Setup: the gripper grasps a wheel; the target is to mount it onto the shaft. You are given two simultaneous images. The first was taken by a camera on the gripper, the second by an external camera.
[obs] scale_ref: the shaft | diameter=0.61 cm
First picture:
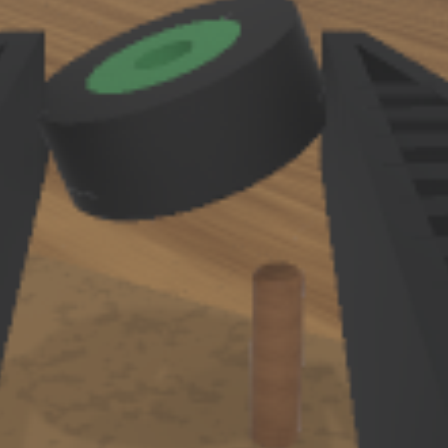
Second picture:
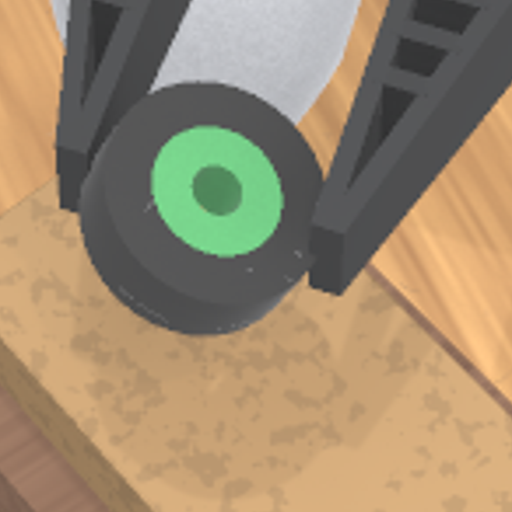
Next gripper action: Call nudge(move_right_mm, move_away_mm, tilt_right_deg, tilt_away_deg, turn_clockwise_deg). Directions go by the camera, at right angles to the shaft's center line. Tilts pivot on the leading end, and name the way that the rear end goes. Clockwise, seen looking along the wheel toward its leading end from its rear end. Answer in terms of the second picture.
nudge(-4.5, 13.0, -19, 8, 0)
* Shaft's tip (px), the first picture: [278, 271]
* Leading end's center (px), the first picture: [202, 151]
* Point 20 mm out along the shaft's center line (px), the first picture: [281, 113]
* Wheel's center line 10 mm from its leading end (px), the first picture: [172, 78]
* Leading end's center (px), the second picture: [188, 225]
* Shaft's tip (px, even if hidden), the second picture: [156, 188]
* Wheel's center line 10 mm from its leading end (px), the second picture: [210, 199]
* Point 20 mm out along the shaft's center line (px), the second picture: [153, 115]
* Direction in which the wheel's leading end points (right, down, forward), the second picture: [-0.28, 0.57, 0.77]
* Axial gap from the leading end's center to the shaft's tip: 10.9 mm
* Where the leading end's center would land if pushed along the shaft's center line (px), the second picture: [189, 264]
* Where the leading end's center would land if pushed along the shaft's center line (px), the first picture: [202, 232]
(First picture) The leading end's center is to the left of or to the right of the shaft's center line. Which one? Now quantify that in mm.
Left, 9.1 mm
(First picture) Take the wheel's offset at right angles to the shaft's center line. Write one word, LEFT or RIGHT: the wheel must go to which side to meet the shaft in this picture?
RIGHT
